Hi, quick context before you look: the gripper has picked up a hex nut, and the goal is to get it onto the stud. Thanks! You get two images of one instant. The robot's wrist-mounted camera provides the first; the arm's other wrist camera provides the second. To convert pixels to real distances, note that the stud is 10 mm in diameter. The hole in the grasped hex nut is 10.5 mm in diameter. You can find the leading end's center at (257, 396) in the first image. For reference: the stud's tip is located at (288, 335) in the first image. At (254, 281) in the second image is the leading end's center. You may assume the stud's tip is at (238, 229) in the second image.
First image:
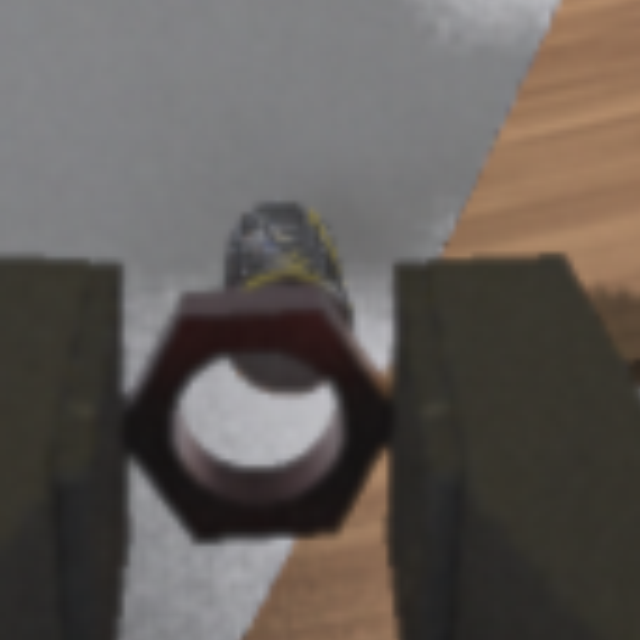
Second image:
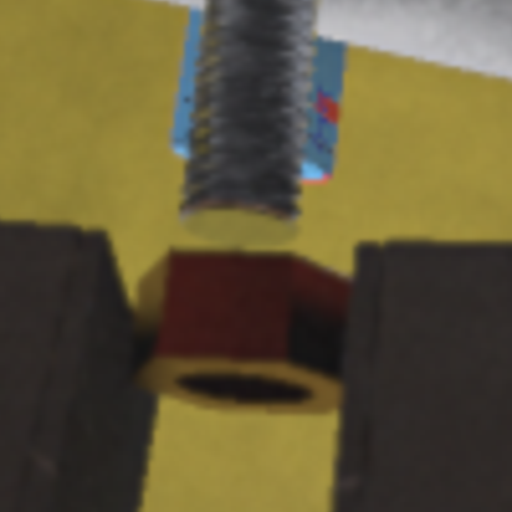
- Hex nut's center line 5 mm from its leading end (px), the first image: (257, 414)
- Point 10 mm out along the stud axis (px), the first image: (291, 367)
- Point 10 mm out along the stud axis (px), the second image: (227, 350)
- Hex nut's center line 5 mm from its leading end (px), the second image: (248, 344)
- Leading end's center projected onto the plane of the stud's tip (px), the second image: (259, 216)
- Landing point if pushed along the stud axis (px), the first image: (257, 378)
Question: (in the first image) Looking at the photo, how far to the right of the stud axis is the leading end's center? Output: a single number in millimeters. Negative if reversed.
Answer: -2
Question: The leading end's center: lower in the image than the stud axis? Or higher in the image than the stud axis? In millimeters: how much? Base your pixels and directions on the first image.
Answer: Lower, 3 mm
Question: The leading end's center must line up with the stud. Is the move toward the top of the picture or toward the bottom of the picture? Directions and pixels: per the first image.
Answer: Up
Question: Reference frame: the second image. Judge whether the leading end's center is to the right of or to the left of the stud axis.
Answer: Right
